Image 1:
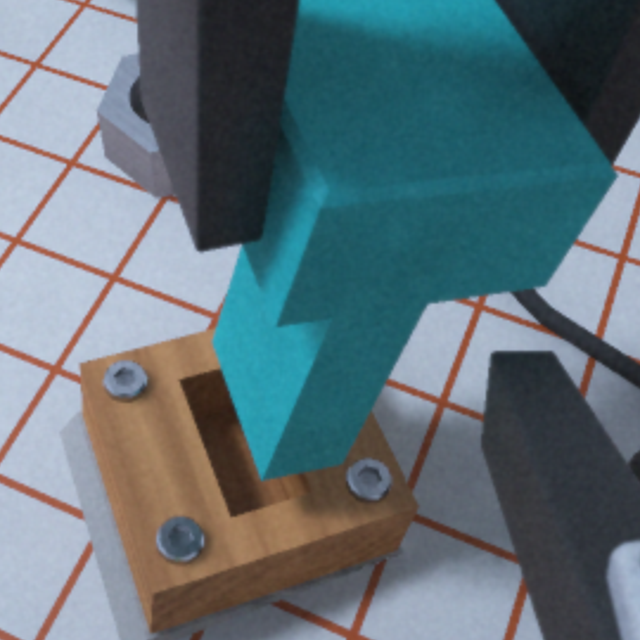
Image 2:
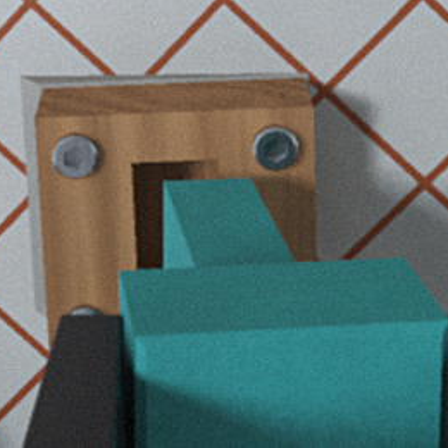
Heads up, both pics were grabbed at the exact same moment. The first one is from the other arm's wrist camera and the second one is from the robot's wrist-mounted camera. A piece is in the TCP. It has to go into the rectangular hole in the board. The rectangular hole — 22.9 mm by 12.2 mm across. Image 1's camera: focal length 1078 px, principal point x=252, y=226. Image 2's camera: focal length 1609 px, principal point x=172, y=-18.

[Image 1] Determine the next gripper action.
Tilt the piece's back end 6° left and 4° towards the camera, pivoting on its tip. Roll it 2° counterclockwise, as seen from its back end. Move the piece 3 mm left and 2 mm towards the camera. Then slide it straight in.
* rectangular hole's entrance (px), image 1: x=243, y=434
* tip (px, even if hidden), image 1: x=273, y=404
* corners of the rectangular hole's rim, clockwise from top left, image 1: x=178, y=379, x=254, y=358, x=312, y=492, x=230, y=517
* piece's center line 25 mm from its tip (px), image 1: x=318, y=295
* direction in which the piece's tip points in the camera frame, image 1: [-0.21, 0.66, 0.73]
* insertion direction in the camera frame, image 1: [-0.09, 0.63, 0.77]
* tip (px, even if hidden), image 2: x=206, y=256
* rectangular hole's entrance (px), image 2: x=177, y=238
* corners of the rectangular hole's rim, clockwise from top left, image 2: x=131, y=162, x=217, y=159, x=223, y=311, x=138, y=315
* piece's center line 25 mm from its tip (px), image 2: x=235, y=330
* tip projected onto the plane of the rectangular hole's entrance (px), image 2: x=205, y=238
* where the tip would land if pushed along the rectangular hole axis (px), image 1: x=268, y=428
